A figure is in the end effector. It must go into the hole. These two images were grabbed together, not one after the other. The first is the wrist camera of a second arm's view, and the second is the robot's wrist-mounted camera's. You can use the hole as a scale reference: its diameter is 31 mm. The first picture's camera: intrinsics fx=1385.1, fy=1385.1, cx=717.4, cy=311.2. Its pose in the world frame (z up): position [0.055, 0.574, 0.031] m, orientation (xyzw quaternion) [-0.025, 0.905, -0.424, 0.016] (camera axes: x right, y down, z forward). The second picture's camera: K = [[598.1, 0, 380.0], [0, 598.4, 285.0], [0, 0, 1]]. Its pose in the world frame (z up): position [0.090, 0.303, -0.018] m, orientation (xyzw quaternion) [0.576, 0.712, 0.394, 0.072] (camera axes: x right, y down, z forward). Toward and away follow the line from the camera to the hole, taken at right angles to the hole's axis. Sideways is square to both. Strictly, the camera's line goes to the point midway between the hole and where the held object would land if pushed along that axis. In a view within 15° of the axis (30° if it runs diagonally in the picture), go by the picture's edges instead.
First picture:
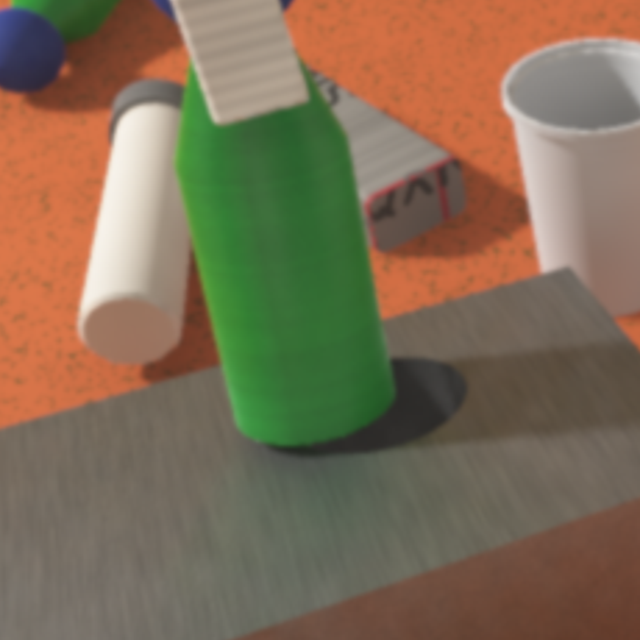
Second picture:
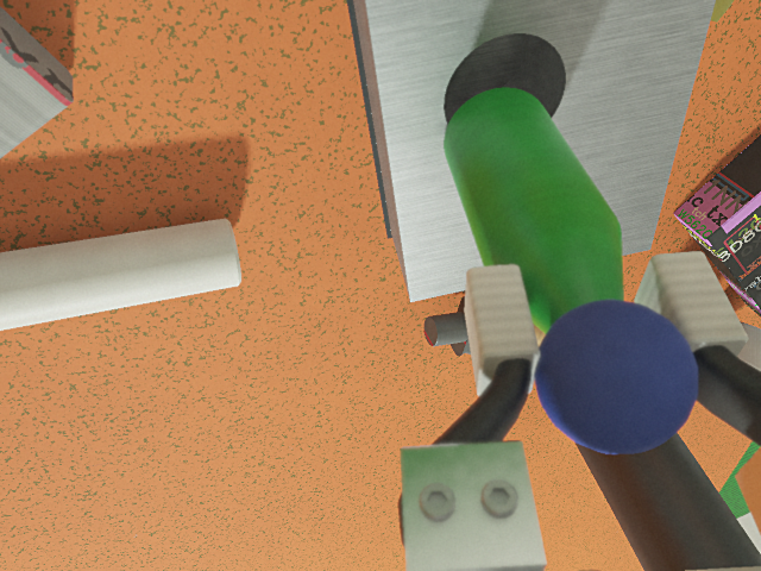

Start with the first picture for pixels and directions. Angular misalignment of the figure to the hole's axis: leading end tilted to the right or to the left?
left
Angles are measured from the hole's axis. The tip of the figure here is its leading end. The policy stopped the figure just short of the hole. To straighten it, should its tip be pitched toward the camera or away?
Its tip should be pitched away from the camera.
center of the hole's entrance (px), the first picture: (379, 402)
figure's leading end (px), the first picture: (317, 406)
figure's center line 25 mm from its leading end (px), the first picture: (289, 276)
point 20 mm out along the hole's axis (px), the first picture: (355, 305)
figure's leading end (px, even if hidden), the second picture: (495, 137)
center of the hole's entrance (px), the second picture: (504, 96)
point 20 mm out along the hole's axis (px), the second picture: (532, 139)
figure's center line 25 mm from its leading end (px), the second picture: (522, 191)
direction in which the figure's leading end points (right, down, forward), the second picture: [-0.10, -0.67, 0.74]
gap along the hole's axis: 1 mm
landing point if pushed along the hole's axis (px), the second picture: (494, 134)
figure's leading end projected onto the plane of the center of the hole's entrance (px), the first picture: (318, 413)
